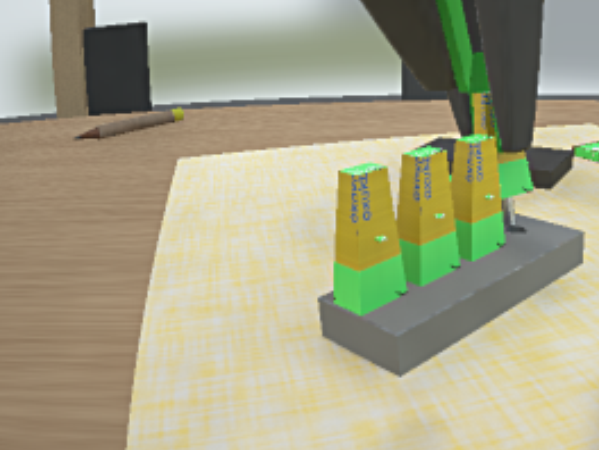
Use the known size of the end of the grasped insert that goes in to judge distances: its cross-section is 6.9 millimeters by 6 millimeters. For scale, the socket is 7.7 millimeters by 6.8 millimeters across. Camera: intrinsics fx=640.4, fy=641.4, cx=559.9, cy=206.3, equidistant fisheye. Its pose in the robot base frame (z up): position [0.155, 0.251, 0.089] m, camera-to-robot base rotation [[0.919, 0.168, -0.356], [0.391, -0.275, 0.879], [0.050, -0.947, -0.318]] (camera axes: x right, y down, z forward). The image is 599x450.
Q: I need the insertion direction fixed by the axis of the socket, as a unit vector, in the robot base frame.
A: [0.00, 0.00, -1.00]
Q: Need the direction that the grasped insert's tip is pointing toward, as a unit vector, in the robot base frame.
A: [0.17, -0.02, -0.99]
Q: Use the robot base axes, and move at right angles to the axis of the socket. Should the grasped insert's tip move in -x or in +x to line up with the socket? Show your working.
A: Move right ≈ 2.9 mm, along [0.89, 0.45, 0.00]
Move away from the camera ≈ -3.4 mm, along [-0.45, 0.89, 0.00]
x: 2.9 × 0.89 + -3.4 × -0.45 = 4.1 mm
So: +x
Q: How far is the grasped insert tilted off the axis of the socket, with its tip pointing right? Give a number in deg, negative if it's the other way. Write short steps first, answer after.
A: Tip at (507, 224)
20 mm back along its center line: (500, 167)
If it were straight, that would be at (508, 167)
The difference has a component of 8.4 px left
At about 2.97 px/mm, that's 8.4 / 2.97 = 2.8 mm
Its tail end leans asin(2.8 / 20) = 8° that way, so its tip points right
So: 8
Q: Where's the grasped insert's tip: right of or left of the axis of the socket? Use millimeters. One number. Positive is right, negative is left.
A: -2.9
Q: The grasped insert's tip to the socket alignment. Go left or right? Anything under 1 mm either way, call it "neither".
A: Right
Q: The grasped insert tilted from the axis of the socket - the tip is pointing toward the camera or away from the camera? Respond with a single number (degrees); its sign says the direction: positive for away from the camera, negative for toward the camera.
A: -5
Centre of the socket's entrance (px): (515, 229)
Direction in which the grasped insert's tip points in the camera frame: [0.10, 0.97, 0.24]
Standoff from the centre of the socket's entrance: 0.6 mm
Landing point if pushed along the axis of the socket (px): (507, 225)
